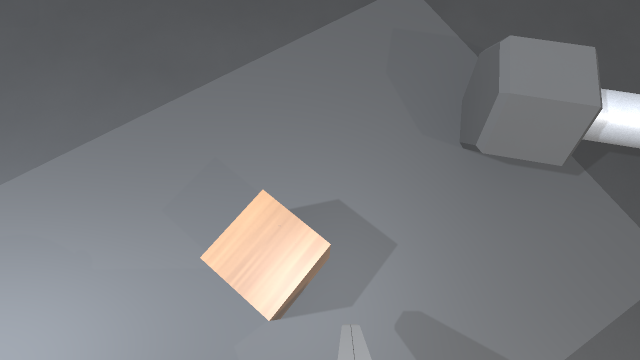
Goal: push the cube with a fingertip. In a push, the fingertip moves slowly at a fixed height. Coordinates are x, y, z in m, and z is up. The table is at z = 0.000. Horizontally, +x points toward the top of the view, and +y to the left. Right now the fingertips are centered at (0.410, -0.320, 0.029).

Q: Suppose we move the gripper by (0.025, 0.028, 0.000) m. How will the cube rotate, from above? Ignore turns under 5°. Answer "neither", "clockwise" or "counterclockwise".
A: neither

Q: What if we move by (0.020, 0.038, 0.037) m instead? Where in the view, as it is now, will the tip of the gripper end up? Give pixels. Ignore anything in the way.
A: (228, 265)

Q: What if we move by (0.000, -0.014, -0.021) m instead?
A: (379, 328)

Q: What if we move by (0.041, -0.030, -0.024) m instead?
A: (406, 236)
